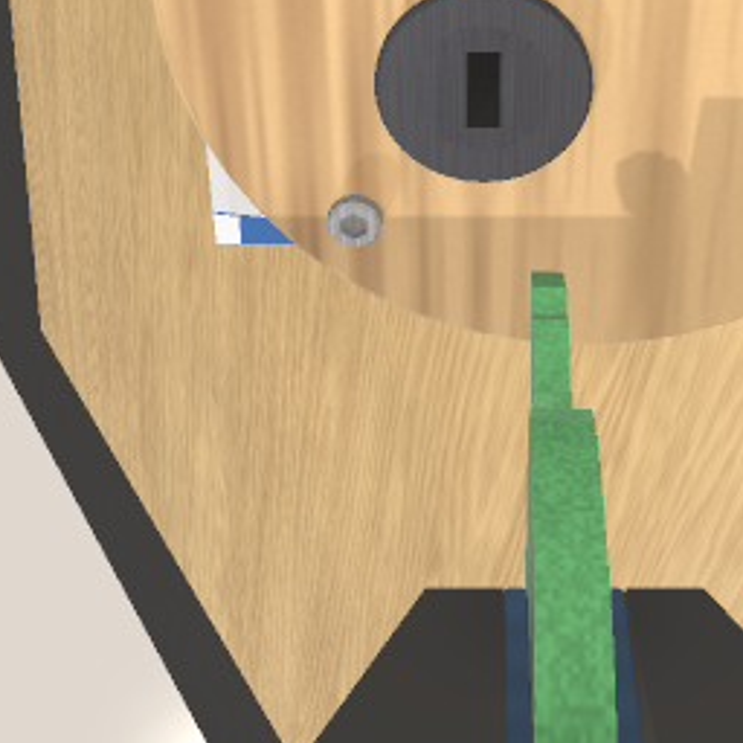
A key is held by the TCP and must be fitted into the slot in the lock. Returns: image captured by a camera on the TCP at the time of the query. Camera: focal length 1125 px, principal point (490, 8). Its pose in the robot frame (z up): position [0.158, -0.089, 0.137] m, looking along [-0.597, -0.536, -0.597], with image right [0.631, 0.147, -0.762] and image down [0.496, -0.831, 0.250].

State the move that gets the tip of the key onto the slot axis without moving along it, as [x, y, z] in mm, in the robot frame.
[-4.7, 5.2, 4.1]
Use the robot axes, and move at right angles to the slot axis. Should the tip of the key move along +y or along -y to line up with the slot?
+y
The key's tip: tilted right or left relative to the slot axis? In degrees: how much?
Right, 1 degree
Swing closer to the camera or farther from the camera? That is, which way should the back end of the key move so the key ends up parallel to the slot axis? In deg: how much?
Closer, 3 degrees
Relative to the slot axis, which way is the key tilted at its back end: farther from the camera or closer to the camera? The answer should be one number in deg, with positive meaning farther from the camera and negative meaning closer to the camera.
+3
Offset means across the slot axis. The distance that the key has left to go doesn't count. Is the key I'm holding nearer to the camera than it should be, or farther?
It's farther than it should be.
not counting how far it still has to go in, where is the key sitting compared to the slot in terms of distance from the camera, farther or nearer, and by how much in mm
farther, 6.3 mm
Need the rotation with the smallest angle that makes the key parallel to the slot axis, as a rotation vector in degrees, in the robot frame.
[-2, 1, 2]
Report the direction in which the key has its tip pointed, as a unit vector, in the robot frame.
[-0.74, -0.11, -0.66]
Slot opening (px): (483, 90)
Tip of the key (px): (547, 282)
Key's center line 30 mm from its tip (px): (559, 624)
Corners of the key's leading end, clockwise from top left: (531, 271), (563, 272), (562, 293), (530, 293)
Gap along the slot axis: 22.4 mm
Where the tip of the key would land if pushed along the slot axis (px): (536, 144)
